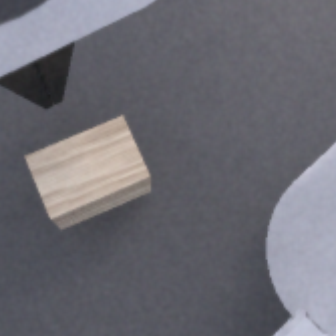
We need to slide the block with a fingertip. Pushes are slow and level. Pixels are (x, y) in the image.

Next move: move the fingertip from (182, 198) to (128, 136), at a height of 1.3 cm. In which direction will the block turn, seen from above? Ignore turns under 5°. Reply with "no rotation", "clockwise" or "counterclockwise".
counterclockwise
